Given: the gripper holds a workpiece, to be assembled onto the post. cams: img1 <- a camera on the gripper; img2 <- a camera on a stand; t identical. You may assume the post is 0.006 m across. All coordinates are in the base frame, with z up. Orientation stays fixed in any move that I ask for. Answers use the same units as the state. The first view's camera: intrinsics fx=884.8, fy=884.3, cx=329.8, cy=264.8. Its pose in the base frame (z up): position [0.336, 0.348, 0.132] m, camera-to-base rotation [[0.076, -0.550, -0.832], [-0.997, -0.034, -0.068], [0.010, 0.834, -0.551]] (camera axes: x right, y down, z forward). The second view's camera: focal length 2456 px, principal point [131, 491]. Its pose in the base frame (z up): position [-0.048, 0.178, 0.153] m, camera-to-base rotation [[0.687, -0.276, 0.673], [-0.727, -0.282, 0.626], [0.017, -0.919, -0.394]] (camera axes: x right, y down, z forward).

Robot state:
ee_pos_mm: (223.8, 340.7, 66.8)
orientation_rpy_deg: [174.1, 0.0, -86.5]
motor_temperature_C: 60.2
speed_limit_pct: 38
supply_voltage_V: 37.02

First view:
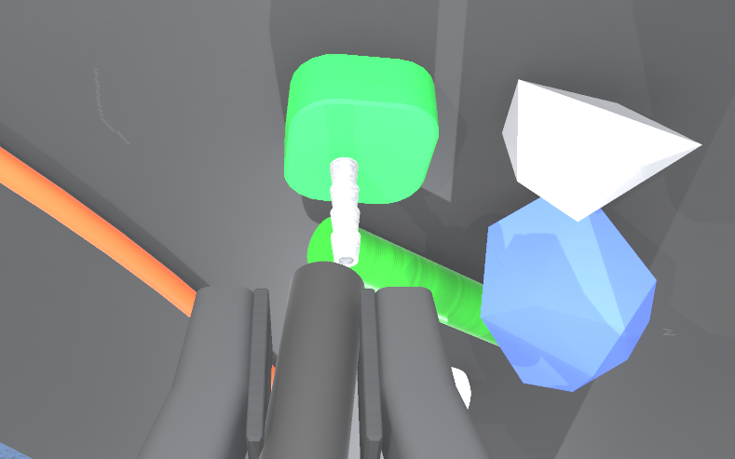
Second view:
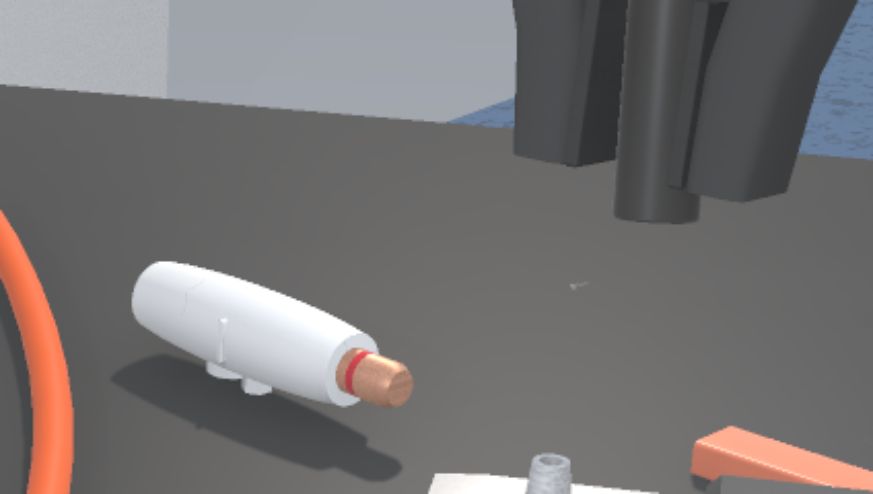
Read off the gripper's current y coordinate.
340.7
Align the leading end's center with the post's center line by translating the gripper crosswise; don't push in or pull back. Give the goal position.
(195.1, 334.9, 66.8)
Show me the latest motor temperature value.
60.2 C
